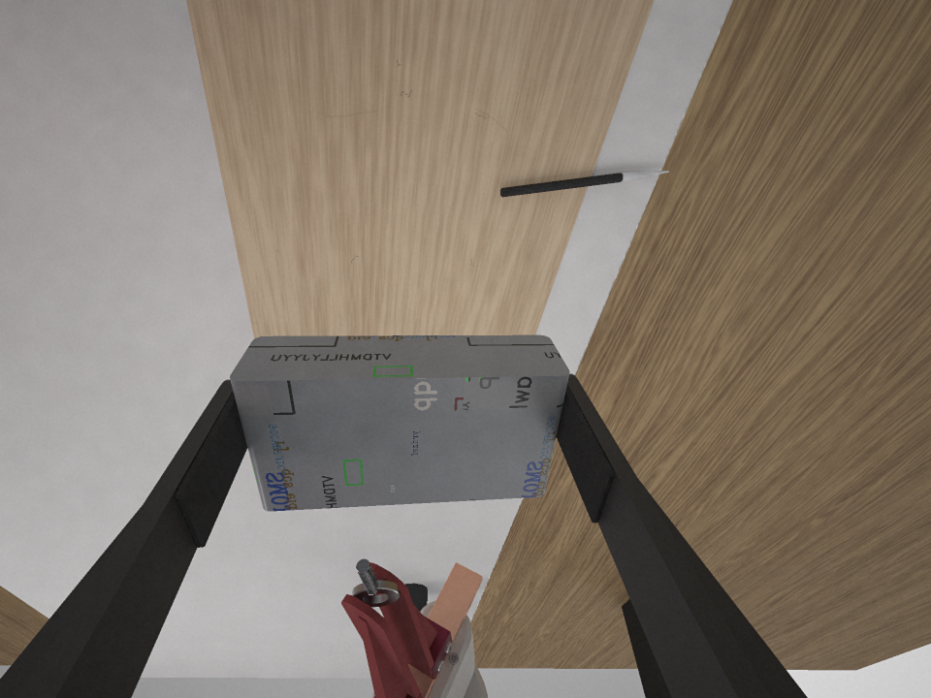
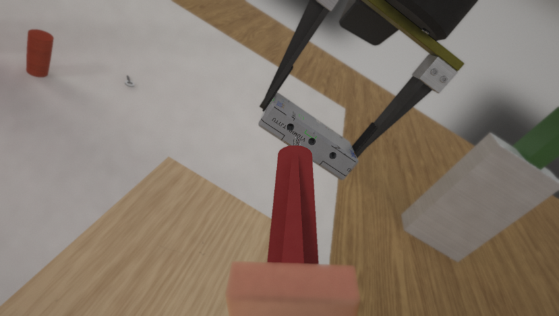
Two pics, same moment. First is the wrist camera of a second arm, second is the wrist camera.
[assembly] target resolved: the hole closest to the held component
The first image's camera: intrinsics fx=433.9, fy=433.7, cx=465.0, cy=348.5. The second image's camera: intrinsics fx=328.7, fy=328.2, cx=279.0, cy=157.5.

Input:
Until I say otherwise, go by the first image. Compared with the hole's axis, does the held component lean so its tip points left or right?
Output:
Left
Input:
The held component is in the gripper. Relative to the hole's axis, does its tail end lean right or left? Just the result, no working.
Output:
Right
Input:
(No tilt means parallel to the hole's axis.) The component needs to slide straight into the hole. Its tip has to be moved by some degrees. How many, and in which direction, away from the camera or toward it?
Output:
9 degrees, away from the camera.
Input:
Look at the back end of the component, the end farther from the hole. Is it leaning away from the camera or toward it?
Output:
Away
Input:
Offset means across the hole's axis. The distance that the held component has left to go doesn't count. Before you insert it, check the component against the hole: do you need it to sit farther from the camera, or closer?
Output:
Farther
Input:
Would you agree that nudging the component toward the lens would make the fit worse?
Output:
Yes
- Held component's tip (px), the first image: (362, 565)
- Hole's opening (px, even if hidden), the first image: (344, 491)
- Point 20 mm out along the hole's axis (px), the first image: (350, 542)
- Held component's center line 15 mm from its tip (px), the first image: (372, 586)
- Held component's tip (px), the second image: (296, 140)
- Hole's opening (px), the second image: (290, 127)
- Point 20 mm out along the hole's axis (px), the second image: (289, 136)
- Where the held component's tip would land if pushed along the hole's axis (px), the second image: (296, 126)
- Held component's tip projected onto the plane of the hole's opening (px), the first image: (356, 499)
